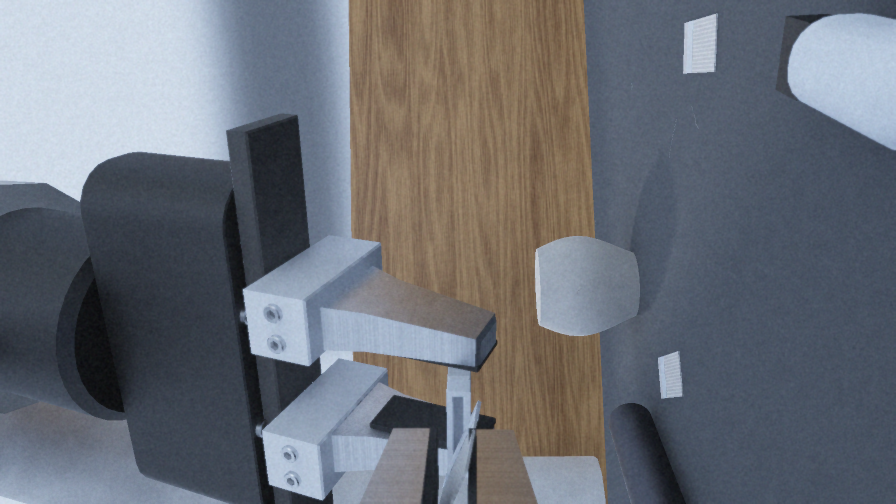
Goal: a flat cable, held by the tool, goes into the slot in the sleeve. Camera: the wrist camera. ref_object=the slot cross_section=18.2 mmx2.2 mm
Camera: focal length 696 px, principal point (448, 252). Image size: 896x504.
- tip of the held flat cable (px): (464, 435)
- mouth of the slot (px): (458, 432)
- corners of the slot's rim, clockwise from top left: (453, 397), (463, 397), (463, 465), (454, 465)
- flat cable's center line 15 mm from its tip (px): (457, 465)
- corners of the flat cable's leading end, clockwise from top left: (477, 400), (481, 401), (451, 468), (447, 467)
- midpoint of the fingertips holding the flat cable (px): (453, 455)
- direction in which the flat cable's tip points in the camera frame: [0.11, -0.14, 0.98]
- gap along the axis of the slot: 5 mm
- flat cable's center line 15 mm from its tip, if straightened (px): (463, 482)
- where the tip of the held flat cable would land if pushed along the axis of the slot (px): (464, 422)
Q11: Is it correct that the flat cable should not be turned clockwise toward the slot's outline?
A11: Yes
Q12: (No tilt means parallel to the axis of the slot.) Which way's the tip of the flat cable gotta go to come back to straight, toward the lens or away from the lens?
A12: Toward
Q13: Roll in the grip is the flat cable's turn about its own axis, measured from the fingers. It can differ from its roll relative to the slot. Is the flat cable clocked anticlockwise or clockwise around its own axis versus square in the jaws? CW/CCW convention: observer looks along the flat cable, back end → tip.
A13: clockwise
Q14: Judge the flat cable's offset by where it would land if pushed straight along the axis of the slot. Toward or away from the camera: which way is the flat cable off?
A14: Toward the camera
